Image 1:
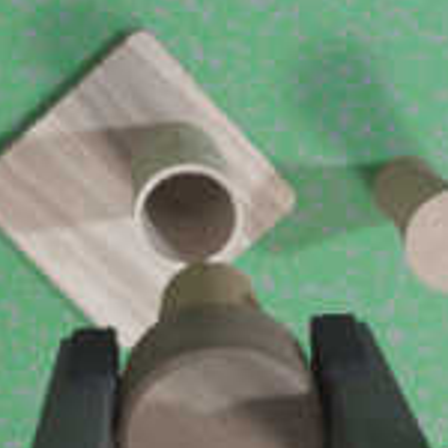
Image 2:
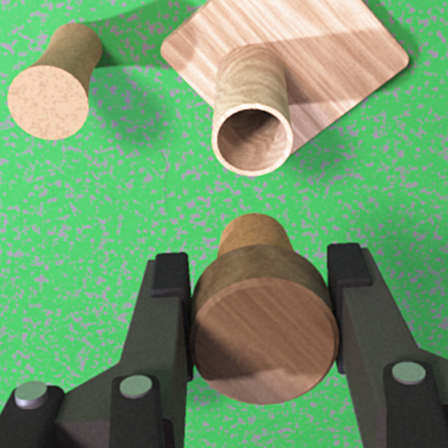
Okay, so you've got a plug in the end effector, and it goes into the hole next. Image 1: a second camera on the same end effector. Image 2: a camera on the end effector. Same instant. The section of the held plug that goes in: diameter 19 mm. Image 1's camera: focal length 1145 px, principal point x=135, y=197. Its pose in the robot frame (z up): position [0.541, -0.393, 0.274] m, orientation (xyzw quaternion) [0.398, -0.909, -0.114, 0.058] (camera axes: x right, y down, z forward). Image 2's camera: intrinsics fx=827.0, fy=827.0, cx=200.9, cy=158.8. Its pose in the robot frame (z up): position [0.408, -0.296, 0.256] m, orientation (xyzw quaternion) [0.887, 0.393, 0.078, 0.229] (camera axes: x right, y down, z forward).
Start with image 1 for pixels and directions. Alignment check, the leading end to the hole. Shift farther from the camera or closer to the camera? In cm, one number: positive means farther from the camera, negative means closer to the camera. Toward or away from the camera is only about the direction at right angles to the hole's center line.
0.00

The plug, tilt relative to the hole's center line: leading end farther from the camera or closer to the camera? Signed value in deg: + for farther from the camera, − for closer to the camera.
-6

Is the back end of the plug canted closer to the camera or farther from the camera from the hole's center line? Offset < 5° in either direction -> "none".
Farther

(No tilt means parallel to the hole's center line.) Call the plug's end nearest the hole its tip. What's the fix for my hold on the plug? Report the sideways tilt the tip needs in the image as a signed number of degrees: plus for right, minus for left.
-3°

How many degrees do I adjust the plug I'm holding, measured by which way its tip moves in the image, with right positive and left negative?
-3°
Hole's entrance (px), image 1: x=188, y=217
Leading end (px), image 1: x=208, y=303
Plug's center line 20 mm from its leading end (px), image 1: x=214, y=366
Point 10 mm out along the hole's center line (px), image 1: x=191, y=231
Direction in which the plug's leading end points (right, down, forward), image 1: [0.01, -0.36, 0.93]
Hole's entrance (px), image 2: x=252, y=140
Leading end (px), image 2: x=254, y=243
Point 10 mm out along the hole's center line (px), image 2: x=252, y=157
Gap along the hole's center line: 5.09 cm
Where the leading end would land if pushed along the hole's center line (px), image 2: x=251, y=140
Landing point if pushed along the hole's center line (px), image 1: x=189, y=217

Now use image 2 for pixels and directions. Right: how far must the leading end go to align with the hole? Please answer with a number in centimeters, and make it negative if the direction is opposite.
0.01

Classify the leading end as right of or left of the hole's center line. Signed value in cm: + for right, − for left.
-0.01
